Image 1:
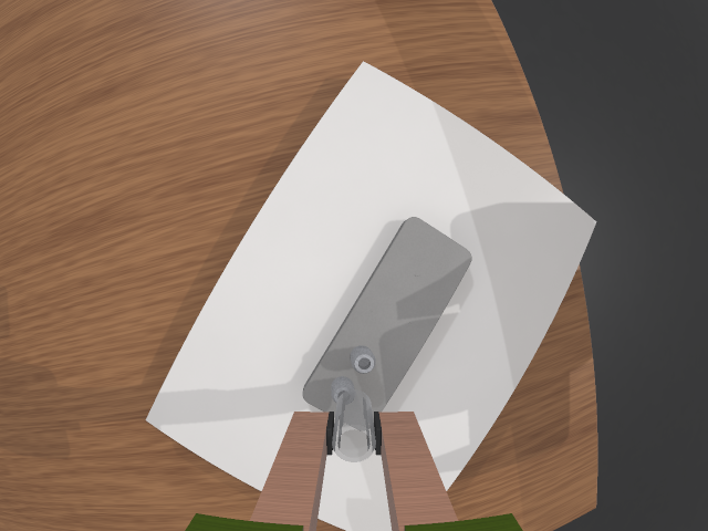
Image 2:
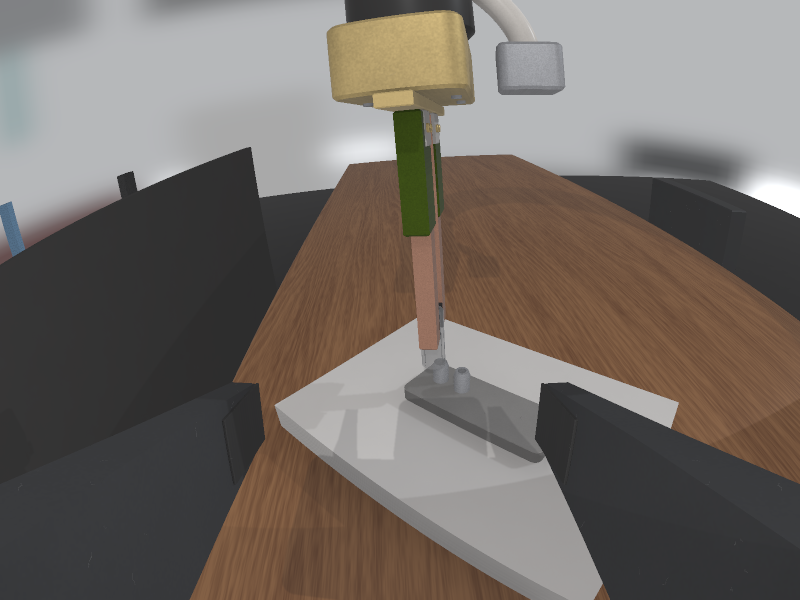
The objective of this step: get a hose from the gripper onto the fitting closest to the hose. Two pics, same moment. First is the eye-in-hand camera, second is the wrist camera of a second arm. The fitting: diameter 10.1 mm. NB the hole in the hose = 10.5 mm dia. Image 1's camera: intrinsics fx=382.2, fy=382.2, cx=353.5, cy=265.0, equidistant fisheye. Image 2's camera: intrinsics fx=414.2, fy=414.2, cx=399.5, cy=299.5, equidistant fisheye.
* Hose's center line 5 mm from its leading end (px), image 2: (433, 356)
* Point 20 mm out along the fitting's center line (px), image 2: (439, 334)
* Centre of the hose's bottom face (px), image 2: (433, 363)

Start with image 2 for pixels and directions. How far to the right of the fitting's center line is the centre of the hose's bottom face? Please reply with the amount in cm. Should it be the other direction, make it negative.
-0.41

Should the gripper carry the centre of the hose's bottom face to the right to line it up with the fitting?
Yes
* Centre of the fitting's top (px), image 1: (343, 396)
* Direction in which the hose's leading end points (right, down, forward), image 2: [0.08, 0.92, 0.38]
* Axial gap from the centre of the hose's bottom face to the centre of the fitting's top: 0.11 cm
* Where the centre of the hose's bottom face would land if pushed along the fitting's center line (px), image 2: (433, 365)
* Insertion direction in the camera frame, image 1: [-0.07, 0.03, 1.00]

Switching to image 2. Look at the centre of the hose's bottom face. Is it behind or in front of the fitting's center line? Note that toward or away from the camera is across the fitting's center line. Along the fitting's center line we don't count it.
In front

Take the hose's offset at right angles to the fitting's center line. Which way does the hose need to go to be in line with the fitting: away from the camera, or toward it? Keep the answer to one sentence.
It needs to go away from the camera.
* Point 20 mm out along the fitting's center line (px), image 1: (346, 413)
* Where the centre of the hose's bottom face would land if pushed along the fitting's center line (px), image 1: (353, 404)
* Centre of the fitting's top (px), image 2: (440, 361)
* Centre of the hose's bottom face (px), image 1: (354, 405)
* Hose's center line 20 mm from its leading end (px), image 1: (354, 424)
